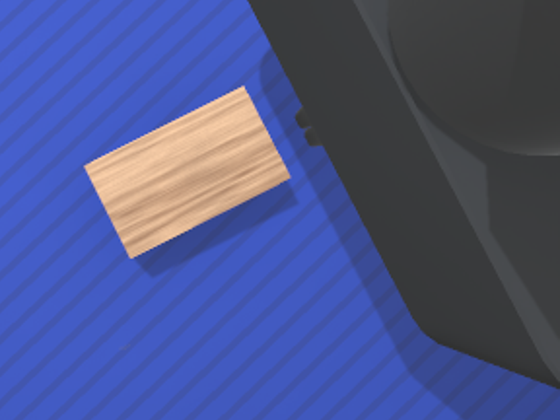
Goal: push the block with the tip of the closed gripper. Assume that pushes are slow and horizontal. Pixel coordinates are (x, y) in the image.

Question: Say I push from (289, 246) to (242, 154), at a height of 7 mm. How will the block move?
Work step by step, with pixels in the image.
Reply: In the image, it goes mostly up.
The center of mass is at (183, 175).
The push's line passes right of the center of mass.
Pushing up, right of the center of mass, turns it counterclockwise.
Answer: It slides, and turns counterclockwise by about 30° (seen from above).
